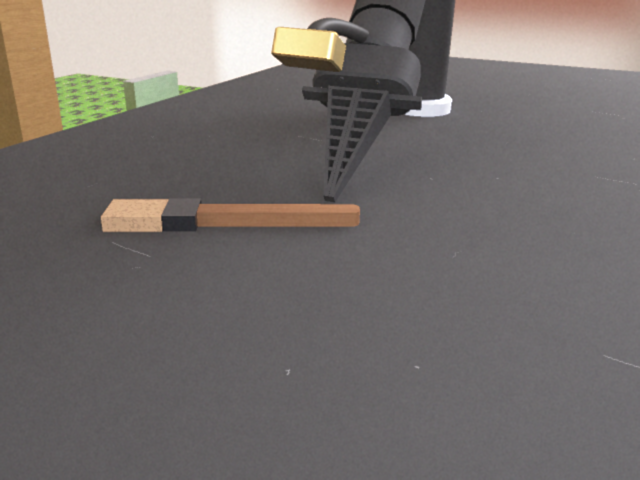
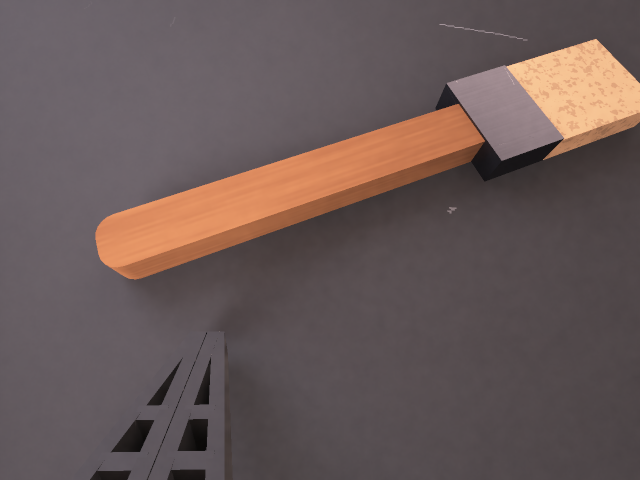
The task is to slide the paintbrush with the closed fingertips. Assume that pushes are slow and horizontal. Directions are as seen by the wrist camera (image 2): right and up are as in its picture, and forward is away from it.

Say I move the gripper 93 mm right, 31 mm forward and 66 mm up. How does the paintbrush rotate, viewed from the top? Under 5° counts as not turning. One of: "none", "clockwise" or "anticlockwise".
none

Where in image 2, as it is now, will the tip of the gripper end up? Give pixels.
(487, 140)
